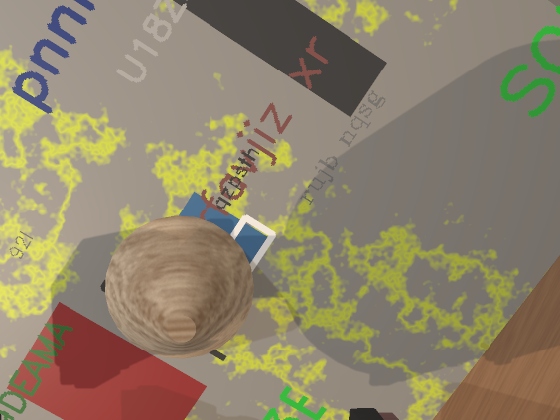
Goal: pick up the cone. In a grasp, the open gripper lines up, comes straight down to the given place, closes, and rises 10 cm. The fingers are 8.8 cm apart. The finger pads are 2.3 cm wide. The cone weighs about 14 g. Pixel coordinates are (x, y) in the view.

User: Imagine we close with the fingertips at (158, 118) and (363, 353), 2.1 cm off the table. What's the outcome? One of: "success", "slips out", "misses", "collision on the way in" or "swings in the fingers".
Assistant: misses
